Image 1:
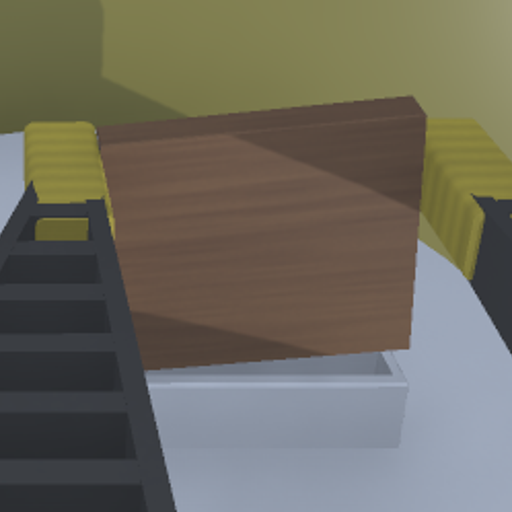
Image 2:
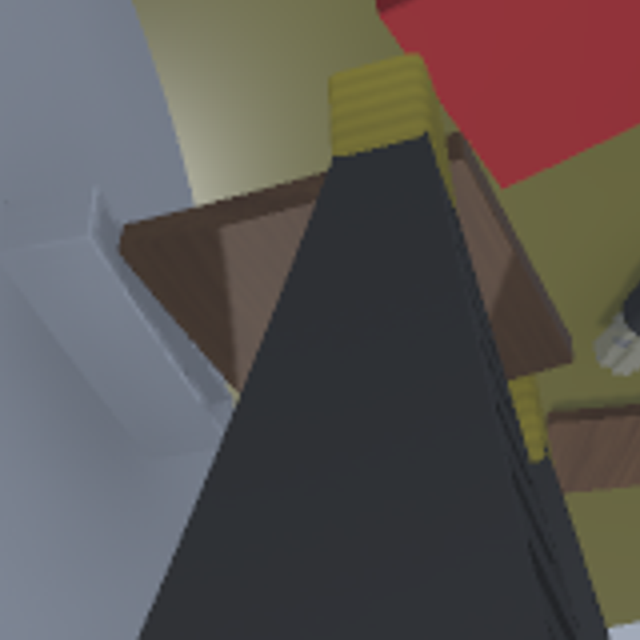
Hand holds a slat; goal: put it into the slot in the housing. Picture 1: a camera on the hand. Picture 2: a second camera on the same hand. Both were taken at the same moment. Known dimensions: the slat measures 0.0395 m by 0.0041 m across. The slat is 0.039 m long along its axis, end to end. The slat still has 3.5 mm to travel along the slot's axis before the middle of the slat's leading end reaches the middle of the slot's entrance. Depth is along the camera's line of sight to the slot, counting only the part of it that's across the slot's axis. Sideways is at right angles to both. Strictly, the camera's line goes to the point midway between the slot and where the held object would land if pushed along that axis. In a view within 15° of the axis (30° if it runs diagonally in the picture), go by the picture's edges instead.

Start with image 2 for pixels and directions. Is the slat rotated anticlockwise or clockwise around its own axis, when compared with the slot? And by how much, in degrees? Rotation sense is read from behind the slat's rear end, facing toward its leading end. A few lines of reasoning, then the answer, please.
Across its leading end, its midline runs from x=200, y=352 to x=203, y=325
Matched to the slot, that would run from x=200, y=352 to x=203, y=325
So it's rolled about 0°
Answer: 0°
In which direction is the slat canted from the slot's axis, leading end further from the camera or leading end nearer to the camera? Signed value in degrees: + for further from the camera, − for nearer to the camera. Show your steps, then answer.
If it were straight, the slat would be seen about 73° from end-on
It's seen about 65° from end-on
Its rear end leans 73 - 65 = 8° nearer to the camera, so its leading end points further from the camera
Answer: 8
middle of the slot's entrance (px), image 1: x=242, y=361
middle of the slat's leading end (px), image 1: x=259, y=349
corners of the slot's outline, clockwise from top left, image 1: x=98, y=348, x=378, y=347, x=392, y=374, x=103, y=375
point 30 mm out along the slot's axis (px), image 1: x=259, y=182
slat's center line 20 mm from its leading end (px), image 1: x=258, y=239
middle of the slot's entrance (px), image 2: x=169, y=327
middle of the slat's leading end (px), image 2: x=202, y=339
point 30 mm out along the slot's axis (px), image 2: x=415, y=270
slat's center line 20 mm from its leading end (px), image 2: x=360, y=302
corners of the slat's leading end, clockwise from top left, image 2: x=121, y=224, x=274, y=408, x=272, y=434, x=116, y=252
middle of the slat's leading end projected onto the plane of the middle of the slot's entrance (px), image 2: x=174, y=344
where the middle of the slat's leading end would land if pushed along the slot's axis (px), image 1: x=257, y=369
